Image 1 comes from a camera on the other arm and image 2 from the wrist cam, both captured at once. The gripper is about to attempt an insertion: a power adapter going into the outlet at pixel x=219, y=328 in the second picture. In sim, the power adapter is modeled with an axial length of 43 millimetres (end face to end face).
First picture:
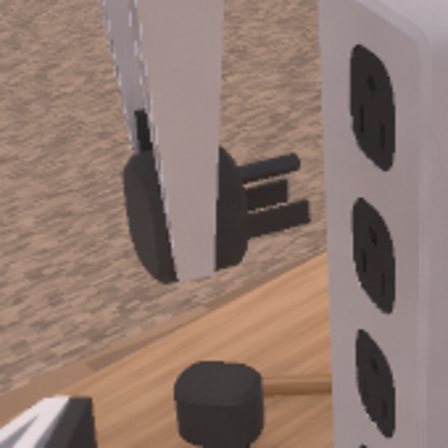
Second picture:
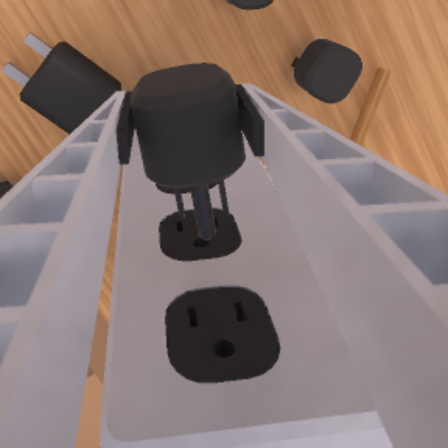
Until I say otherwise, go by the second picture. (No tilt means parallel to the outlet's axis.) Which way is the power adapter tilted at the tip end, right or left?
Right
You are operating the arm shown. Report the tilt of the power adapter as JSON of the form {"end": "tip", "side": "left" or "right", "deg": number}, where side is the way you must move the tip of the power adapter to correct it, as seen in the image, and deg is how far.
{"end": "tip", "side": "left", "deg": 4}
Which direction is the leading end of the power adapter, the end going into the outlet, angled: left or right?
right
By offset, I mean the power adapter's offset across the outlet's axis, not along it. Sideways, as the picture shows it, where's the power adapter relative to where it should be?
Too far left
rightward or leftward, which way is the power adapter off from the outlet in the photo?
leftward
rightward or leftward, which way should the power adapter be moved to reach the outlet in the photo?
rightward
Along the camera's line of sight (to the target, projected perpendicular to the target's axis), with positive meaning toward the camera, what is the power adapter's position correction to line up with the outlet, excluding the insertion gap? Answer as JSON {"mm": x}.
{"mm": 16}
